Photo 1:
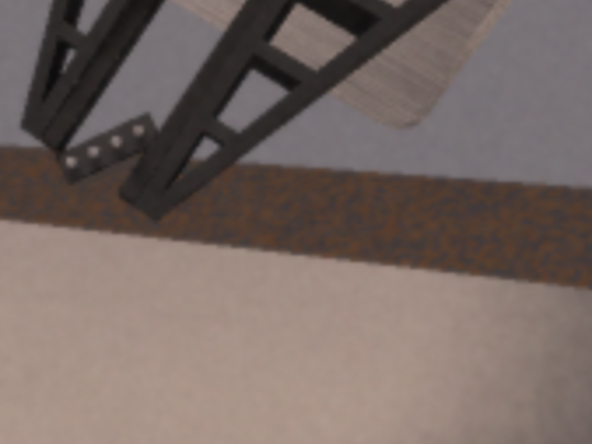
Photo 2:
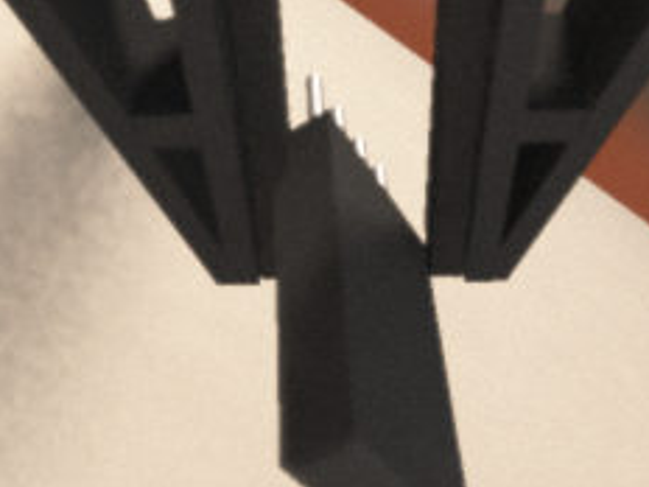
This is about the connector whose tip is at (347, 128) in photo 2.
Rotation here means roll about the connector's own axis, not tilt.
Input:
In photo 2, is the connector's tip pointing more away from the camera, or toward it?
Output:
Away
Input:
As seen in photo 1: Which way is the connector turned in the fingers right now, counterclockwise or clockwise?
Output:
Clockwise
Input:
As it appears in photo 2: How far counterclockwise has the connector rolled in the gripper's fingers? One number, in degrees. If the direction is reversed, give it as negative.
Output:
30
